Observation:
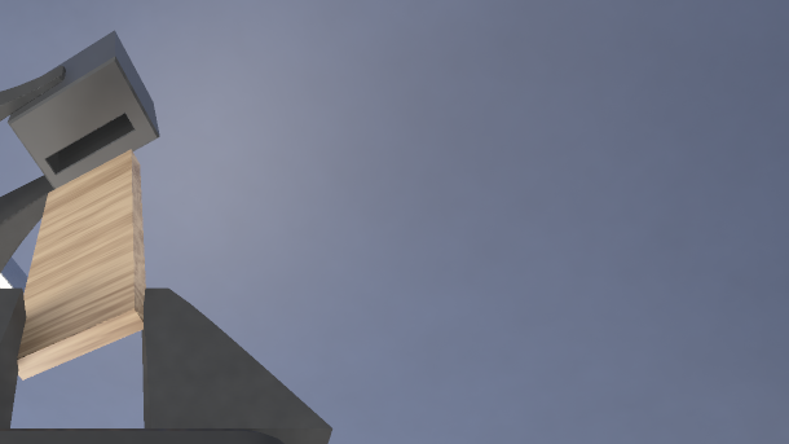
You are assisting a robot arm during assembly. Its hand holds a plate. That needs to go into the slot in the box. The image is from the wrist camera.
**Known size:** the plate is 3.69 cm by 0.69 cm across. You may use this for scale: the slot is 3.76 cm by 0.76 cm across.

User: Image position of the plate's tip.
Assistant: (93, 178)
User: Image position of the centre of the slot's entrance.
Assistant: (89, 144)
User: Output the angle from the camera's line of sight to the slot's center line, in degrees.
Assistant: 21°
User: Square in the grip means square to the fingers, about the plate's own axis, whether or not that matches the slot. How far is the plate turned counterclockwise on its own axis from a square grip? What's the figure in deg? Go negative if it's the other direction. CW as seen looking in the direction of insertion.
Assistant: 29
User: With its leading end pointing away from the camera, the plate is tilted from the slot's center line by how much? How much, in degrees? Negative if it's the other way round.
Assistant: -1
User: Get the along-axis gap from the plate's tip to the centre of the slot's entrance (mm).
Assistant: 19.5 mm
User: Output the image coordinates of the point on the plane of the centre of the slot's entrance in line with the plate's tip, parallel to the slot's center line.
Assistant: (94, 158)
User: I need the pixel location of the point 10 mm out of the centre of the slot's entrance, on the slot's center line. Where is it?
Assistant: (88, 154)
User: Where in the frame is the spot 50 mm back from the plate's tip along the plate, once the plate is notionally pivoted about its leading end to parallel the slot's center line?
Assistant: (89, 245)
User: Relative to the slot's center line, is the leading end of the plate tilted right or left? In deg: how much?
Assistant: Right, 1°
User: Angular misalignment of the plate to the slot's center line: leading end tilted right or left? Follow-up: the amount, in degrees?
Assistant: Right, 1°
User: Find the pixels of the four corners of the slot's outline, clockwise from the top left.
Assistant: (45, 159), (125, 113), (134, 129), (56, 174)
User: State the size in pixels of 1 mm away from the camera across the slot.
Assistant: 2.4
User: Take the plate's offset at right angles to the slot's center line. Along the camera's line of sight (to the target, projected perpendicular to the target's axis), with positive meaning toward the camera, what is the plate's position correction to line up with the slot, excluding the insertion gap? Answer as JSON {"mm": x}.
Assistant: {"mm": 5.9}
